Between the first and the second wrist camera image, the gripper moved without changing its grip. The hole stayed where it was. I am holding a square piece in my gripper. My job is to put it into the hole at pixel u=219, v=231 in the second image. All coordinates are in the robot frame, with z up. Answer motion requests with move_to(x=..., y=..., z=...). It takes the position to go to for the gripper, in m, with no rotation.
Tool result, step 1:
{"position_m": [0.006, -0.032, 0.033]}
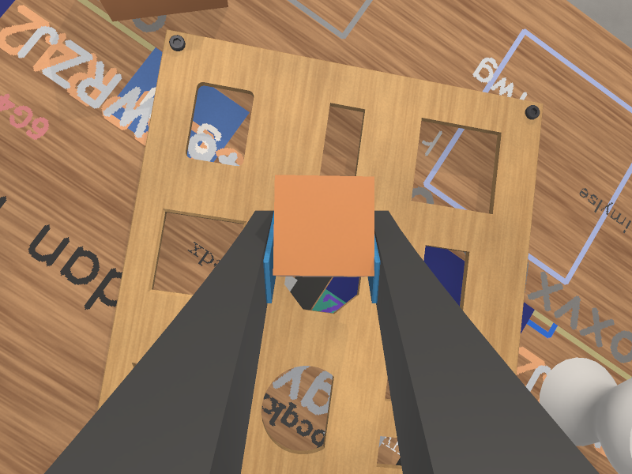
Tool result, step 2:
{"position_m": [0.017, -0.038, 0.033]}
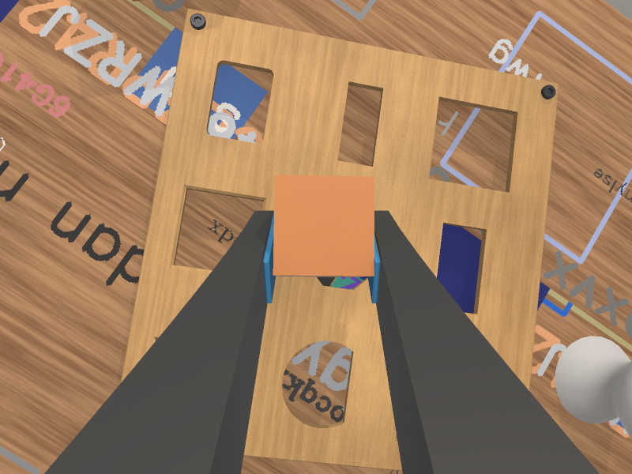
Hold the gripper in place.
move_to(x=0.017, y=-0.038, z=0.033)
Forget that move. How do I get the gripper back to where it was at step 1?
move_to(x=0.006, y=-0.032, z=0.033)
